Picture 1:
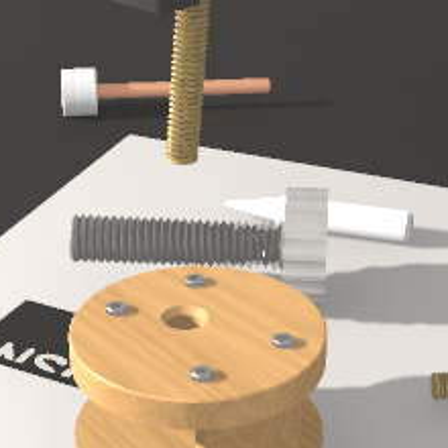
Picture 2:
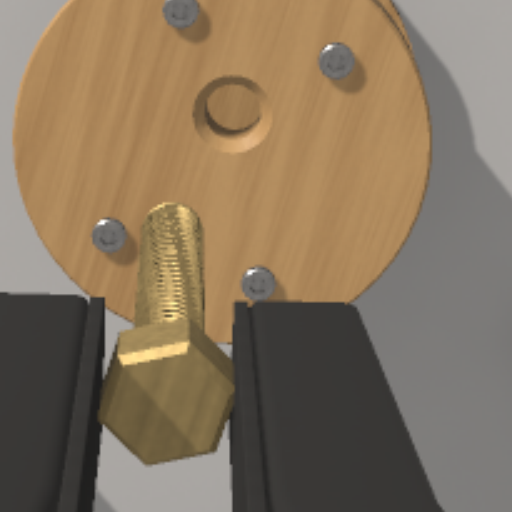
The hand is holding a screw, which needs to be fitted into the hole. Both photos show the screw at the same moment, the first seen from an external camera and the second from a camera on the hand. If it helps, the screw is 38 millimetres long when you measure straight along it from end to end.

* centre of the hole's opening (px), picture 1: (185, 317)
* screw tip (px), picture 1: (181, 159)
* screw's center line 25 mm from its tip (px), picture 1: (191, 22)
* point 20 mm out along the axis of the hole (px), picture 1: (183, 225)
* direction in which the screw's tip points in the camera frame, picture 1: [-0.08, 0.90, 0.43]
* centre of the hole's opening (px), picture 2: (232, 114)
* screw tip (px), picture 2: (172, 229)
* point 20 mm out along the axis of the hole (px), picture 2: (223, 158)
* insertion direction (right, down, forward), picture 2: [0.06, -0.28, 0.96]
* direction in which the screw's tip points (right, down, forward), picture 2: [-0.01, -0.32, 0.95]
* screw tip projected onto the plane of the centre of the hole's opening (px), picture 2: (197, 138)
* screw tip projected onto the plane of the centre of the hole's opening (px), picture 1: (184, 330)

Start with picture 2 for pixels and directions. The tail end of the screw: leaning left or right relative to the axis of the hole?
right

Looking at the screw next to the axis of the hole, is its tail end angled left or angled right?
right

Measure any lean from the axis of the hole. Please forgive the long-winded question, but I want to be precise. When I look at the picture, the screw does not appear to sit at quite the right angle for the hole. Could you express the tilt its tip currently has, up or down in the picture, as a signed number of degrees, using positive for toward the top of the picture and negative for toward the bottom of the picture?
+3°

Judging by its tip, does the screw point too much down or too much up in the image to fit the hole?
up

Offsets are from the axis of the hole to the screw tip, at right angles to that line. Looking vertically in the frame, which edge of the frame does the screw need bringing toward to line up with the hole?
The top edge

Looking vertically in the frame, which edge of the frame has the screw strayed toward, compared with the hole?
The bottom edge

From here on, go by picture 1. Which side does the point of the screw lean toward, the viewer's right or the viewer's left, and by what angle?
The viewer's left, 5°

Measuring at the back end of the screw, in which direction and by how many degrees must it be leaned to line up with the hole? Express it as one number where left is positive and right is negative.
+5°

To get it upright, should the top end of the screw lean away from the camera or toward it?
toward
